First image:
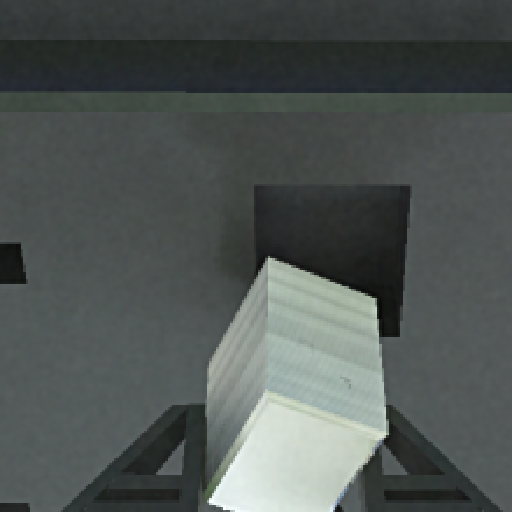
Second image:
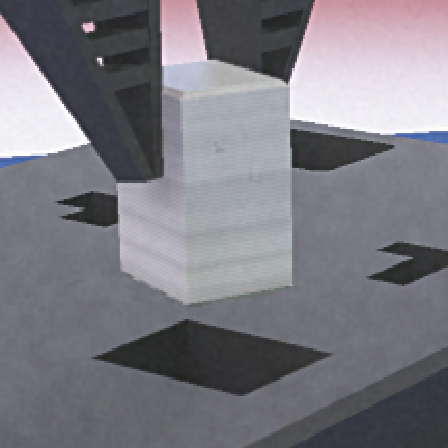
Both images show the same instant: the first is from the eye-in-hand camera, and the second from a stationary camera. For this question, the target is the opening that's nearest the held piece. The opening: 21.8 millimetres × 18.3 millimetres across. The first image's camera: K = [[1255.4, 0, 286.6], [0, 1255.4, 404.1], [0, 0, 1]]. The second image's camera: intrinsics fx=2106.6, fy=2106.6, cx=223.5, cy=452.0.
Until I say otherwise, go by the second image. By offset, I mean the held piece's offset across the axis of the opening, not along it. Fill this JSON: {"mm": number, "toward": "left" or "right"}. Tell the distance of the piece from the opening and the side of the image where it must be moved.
{"mm": 1, "toward": "right"}
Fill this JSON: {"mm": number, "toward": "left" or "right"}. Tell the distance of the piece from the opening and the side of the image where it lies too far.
{"mm": 1, "toward": "left"}
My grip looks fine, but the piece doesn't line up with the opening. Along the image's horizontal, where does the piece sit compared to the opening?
To the left of it.
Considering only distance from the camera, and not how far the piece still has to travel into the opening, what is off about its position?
It is too far from the camera
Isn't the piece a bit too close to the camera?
No
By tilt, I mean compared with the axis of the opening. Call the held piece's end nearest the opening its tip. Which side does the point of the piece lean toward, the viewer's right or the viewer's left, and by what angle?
The viewer's right, 2°
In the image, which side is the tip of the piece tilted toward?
Right
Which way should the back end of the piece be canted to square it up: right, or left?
It should be canted right.
